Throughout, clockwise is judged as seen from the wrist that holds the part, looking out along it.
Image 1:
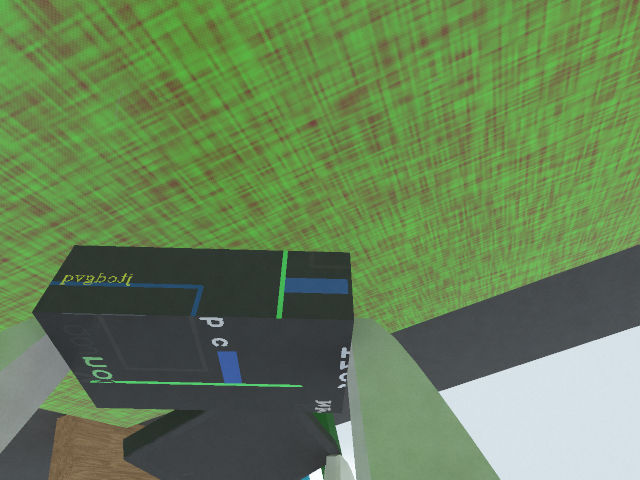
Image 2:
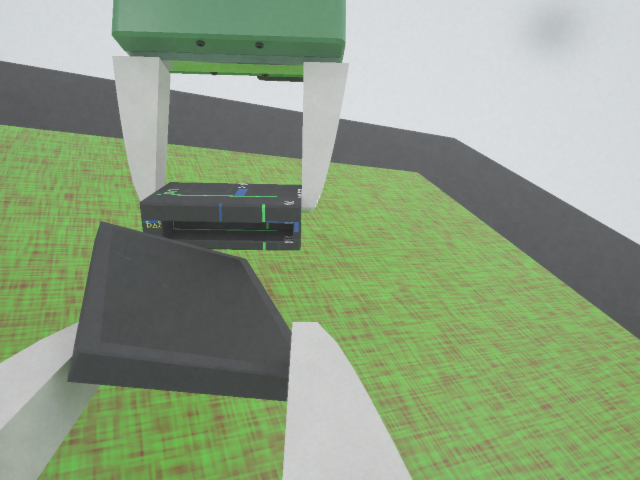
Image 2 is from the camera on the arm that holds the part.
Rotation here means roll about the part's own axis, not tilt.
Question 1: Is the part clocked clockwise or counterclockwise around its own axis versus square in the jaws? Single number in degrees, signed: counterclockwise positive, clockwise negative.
-23

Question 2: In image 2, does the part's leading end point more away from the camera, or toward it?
away
